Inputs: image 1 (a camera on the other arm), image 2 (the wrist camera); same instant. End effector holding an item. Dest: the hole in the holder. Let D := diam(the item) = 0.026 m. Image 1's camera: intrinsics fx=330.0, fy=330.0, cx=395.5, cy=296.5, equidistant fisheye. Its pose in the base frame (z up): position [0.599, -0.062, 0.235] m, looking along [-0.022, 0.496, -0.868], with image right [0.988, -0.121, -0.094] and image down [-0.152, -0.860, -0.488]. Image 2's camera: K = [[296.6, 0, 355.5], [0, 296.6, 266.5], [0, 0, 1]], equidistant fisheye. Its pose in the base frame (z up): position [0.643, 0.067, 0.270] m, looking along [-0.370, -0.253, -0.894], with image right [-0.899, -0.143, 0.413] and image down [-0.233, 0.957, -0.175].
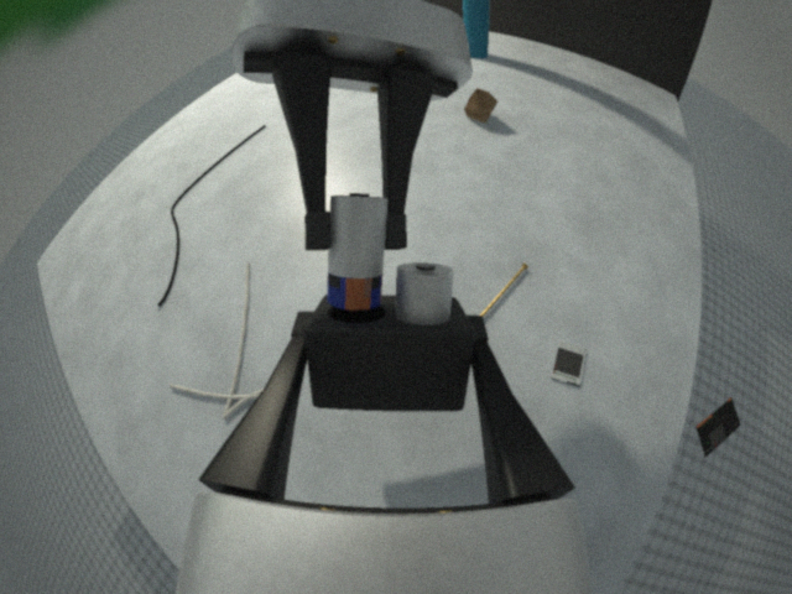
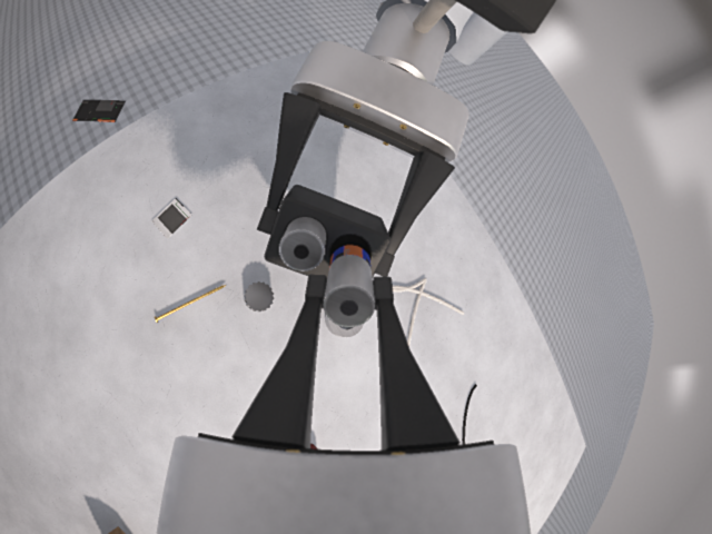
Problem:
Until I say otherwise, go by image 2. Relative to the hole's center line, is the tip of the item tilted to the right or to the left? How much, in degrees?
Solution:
3° right
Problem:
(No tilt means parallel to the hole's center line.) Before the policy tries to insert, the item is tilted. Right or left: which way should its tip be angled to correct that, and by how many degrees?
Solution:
Left, 3 degrees
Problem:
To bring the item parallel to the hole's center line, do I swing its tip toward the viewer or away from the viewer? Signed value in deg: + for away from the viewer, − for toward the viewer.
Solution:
0
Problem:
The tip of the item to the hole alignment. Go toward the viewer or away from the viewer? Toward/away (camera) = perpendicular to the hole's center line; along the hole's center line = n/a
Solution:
toward
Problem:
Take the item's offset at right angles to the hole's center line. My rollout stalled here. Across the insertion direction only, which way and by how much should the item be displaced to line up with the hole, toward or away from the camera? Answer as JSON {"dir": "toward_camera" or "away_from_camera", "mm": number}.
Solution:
{"dir": "toward_camera", "mm": 5}
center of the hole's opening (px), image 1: (357, 311)
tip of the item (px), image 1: (354, 301)
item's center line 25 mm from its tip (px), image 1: (356, 250)
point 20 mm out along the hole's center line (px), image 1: (357, 270)
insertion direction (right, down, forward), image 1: [-0.03, 0.95, 0.32]
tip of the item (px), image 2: (350, 263)
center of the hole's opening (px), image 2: (350, 254)
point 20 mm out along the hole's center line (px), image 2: (351, 268)
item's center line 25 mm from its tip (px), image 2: (349, 282)
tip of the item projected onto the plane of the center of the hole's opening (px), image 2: (350, 261)
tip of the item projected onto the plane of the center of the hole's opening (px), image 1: (354, 307)
